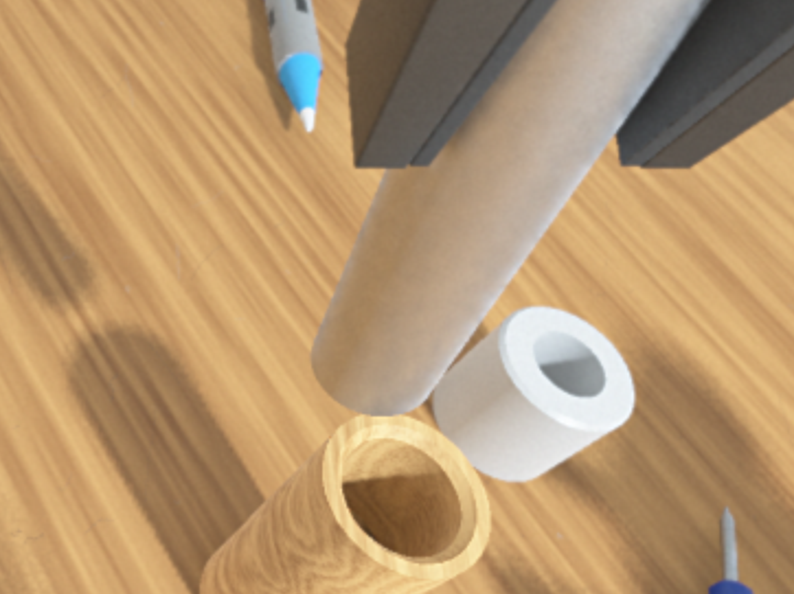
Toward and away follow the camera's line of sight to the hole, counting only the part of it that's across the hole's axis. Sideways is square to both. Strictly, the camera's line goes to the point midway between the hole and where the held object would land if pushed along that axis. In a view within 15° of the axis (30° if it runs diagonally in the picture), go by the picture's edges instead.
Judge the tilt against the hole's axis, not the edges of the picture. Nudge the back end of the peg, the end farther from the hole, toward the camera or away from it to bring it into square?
Away from it
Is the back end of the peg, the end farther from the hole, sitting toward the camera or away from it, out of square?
Toward the camera
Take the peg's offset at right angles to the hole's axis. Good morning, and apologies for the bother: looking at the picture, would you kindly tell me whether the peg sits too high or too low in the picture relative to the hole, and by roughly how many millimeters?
Too high, by 18.5 mm
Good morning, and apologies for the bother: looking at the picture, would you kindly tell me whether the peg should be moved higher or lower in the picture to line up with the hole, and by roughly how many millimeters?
Lower, by 18.5 mm
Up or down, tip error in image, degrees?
Down 8°
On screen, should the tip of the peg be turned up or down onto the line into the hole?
up
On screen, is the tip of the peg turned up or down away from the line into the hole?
down
